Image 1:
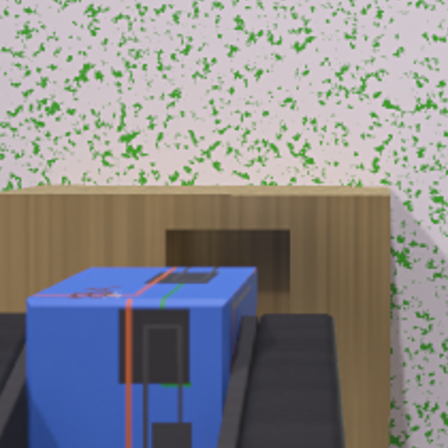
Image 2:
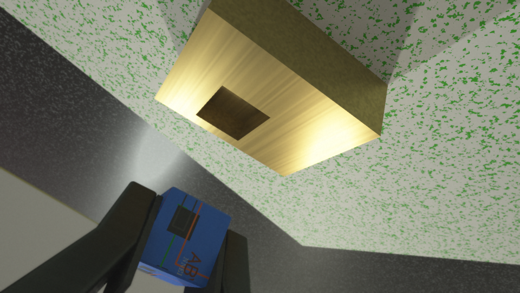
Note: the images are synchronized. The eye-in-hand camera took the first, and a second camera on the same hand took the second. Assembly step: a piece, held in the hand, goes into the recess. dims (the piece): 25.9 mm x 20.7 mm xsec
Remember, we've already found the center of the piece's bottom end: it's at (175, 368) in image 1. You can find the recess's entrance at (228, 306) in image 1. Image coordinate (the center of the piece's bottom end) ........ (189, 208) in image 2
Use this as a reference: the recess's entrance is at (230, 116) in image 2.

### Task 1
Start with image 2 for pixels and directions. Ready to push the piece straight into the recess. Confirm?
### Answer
Yes. It's lined up and straight, so push it straight in.
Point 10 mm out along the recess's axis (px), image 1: (217, 319)
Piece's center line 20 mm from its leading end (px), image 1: (131, 420)
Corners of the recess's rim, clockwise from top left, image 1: (165, 229), (290, 229), (290, 383), (165, 383)
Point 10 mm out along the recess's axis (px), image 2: (221, 136)
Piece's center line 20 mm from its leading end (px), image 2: (161, 268)
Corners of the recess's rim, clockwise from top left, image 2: (222, 85), (270, 117), (237, 140), (195, 114)
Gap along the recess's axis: 39.9 mm
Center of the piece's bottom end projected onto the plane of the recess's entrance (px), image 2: (230, 116)
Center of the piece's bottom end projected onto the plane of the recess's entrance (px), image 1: (228, 306)

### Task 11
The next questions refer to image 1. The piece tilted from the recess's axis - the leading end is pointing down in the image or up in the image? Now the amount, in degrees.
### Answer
0 degrees
